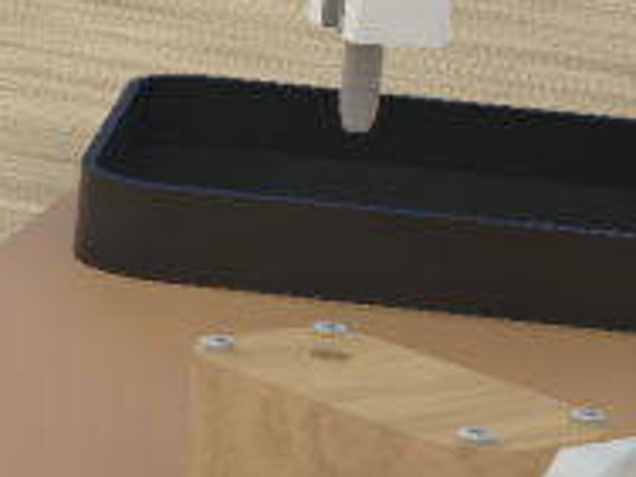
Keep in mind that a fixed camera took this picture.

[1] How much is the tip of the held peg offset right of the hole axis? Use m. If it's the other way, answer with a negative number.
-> -0.0001
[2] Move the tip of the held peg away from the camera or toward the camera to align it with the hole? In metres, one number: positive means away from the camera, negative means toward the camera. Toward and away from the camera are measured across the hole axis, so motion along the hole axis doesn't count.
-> 0.0001
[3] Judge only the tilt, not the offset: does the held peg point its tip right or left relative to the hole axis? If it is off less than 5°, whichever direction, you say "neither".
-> neither
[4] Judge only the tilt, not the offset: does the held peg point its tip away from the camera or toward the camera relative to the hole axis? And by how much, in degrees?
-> 0°
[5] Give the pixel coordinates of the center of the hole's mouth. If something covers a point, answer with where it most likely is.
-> (333, 355)
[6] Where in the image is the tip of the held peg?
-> (356, 129)
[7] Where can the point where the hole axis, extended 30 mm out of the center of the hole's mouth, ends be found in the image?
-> (355, 142)
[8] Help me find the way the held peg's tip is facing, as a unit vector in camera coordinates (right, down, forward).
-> [-0.08, 0.98, 0.21]
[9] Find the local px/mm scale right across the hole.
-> 7.3
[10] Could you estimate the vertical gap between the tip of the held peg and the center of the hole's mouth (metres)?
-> 0.0318 m
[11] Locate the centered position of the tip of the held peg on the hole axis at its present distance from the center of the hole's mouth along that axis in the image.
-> (356, 129)
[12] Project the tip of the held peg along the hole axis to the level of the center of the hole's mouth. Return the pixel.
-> (332, 355)
